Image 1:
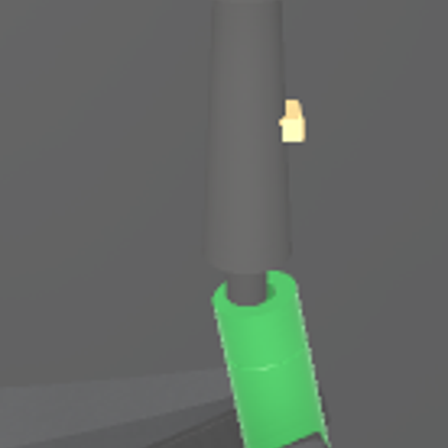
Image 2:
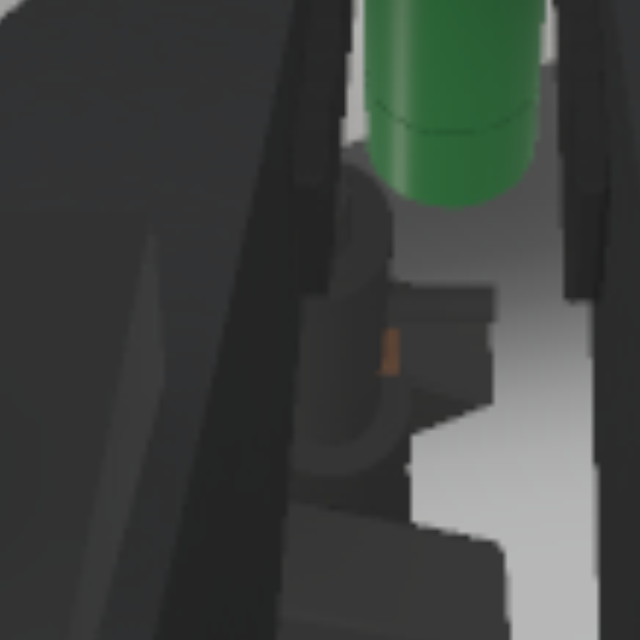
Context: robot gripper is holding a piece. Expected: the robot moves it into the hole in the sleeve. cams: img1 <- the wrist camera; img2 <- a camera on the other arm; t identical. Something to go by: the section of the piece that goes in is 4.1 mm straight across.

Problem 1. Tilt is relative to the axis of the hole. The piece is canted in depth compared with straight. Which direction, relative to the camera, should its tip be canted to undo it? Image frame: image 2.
Away from the camera
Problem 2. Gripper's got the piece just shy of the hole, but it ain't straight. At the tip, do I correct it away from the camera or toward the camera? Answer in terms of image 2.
Away
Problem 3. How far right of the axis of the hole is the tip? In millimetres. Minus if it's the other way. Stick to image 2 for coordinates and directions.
-7.1
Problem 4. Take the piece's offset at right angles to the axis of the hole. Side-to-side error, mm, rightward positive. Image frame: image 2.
-7.1 mm
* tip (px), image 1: (246, 296)
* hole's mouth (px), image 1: (254, 293)
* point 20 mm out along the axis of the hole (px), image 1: (215, 112)
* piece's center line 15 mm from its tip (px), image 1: (246, 151)
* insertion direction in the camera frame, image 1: [0.19, 0.94, 0.28]
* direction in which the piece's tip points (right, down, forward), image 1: [0.00, 0.96, 0.27]
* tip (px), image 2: (310, 190)
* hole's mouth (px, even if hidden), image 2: (451, 137)
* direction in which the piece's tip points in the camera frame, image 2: [0.02, -0.51, -0.86]
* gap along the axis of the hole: 4.0 mm
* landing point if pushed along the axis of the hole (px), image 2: (307, 142)
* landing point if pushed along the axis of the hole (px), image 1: (254, 332)
